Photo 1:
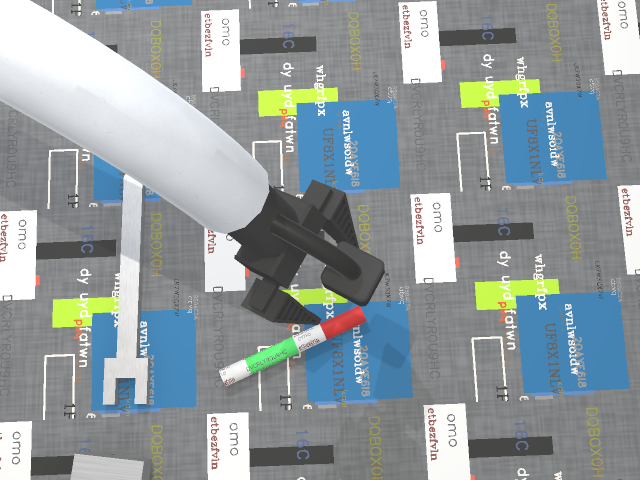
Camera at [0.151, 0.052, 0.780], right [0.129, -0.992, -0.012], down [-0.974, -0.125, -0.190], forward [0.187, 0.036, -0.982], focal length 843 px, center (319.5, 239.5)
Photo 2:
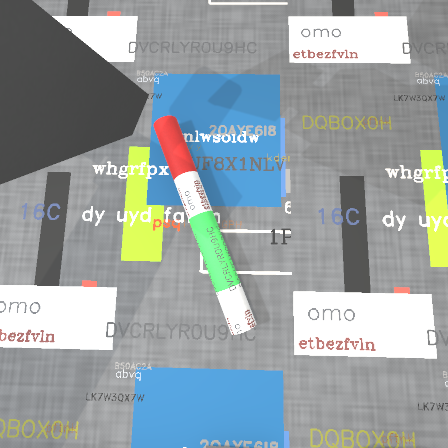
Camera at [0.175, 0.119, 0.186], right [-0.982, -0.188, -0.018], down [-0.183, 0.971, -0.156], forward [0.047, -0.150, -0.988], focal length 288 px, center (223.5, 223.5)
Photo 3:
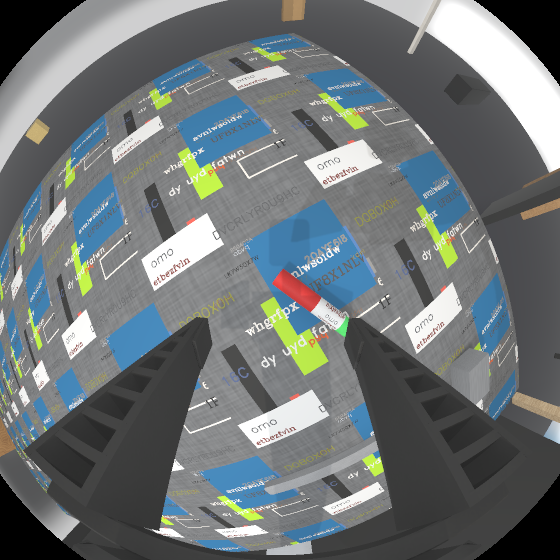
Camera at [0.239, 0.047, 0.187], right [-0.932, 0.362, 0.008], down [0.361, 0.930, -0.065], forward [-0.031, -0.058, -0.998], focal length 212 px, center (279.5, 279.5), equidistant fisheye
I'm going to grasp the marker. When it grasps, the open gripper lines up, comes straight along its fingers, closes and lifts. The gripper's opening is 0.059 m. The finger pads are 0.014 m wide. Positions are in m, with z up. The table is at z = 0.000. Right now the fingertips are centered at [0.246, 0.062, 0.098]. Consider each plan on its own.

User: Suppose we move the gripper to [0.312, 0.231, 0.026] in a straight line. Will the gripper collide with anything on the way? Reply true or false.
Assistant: false

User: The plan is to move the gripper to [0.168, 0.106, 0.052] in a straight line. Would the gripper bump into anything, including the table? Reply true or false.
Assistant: false

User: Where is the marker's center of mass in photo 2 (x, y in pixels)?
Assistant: [202, 219]

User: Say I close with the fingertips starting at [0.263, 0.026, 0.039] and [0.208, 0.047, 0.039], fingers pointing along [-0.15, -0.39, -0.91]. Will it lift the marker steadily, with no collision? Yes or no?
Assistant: No

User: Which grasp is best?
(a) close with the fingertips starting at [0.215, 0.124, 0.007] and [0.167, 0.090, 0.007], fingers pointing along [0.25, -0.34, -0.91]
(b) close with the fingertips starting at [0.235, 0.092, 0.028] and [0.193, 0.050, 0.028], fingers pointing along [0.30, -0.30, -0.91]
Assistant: (a)

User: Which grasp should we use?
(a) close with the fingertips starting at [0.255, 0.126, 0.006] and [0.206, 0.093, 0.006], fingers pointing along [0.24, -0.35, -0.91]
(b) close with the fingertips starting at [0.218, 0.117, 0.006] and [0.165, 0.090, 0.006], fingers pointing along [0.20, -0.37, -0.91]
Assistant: (b)

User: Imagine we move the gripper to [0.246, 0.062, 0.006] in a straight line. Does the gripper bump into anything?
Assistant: Yes

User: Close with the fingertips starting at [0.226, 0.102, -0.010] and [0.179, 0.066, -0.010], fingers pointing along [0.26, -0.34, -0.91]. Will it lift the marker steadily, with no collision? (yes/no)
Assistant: no
